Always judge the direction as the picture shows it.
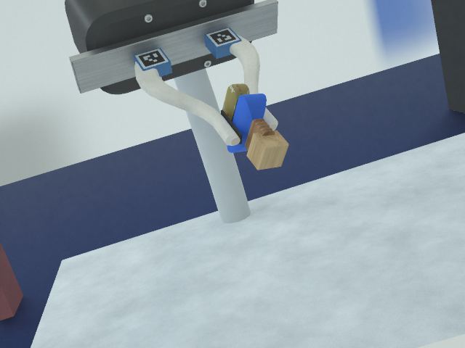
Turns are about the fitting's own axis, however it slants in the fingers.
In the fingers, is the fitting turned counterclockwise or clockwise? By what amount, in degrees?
16° clockwise
